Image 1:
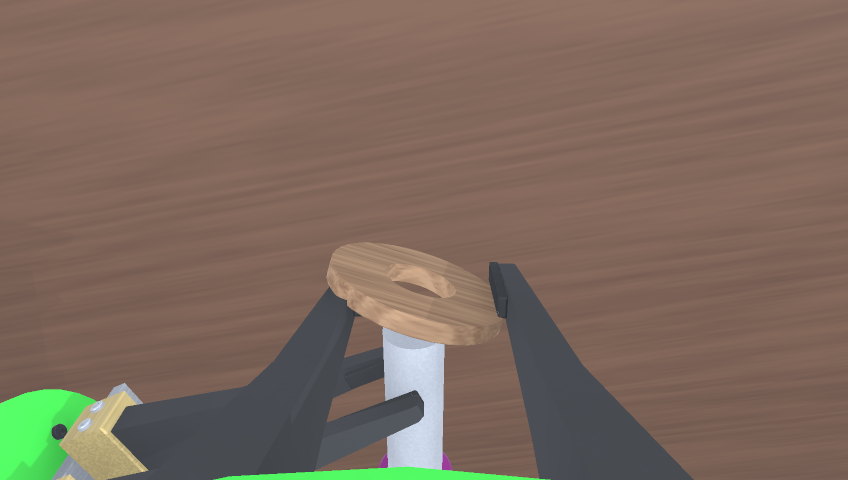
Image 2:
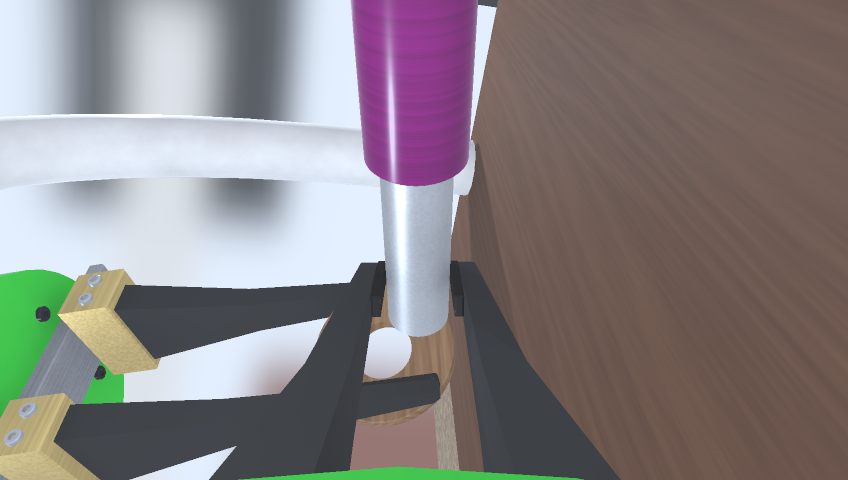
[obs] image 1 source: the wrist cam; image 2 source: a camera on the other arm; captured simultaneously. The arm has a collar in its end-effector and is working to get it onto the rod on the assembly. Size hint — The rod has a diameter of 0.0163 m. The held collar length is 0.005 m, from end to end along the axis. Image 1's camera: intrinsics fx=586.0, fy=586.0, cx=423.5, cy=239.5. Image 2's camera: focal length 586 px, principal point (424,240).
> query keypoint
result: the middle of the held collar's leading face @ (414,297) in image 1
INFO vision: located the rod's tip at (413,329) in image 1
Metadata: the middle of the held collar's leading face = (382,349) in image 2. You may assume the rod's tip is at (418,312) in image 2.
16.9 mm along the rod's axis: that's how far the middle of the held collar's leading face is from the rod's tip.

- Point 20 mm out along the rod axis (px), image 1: (412,263)
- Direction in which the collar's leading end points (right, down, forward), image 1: [-0.30, 0.91, 0.28]
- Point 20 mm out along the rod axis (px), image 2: (418,357)
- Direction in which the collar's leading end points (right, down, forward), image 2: [-0.17, -0.48, -0.86]
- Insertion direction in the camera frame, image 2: [0.00, -0.74, -0.68]
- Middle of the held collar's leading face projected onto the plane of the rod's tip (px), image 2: (379,312)
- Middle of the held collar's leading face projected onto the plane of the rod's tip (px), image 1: (415,355)
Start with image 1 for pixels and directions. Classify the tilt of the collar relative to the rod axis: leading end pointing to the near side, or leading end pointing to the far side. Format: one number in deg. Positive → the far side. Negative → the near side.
-10.1
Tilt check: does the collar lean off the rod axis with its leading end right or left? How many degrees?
17.9 deg left
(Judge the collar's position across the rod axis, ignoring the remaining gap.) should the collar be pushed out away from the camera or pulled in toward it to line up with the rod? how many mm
pushed out away from the camera, 10.6 mm
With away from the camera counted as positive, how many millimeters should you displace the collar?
10.6 mm
